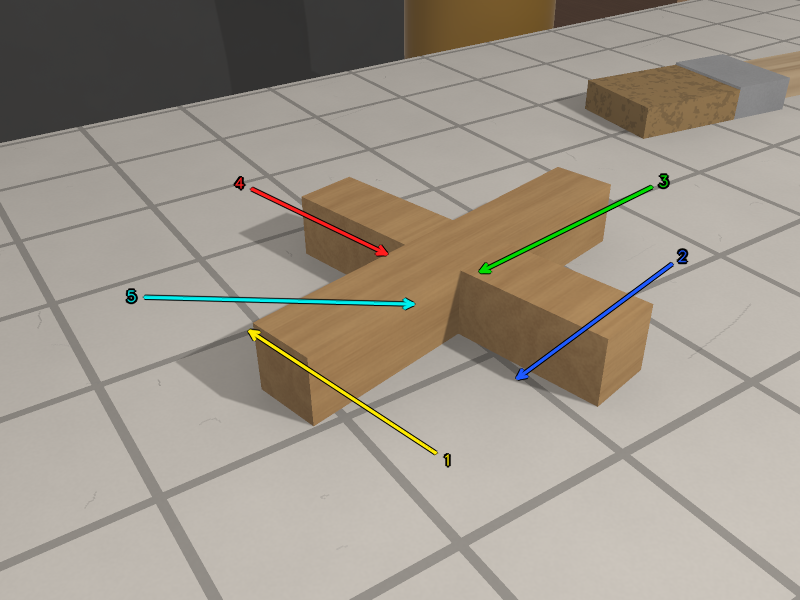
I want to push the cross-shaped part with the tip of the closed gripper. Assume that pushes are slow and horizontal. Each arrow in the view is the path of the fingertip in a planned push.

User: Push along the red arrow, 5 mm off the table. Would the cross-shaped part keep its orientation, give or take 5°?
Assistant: Yes.
